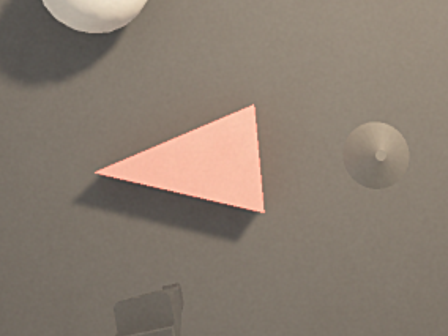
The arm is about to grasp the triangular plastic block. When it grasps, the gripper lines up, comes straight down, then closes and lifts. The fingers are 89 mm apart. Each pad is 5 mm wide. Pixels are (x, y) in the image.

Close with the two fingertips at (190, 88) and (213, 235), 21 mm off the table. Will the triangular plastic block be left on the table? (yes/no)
no
